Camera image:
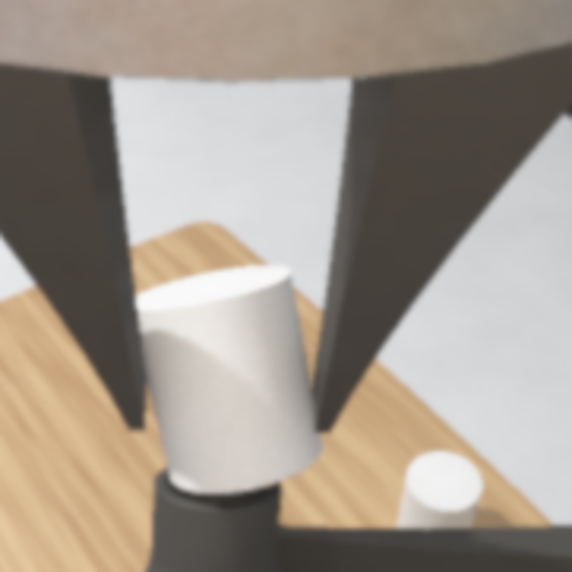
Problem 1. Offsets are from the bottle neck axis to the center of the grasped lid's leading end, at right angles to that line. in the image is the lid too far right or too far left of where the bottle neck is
too far right

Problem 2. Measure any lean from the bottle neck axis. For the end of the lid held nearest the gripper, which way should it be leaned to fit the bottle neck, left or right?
right

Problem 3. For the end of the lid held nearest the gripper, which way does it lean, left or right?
left

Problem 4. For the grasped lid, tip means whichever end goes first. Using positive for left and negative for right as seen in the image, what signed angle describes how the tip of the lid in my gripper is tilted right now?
-15°
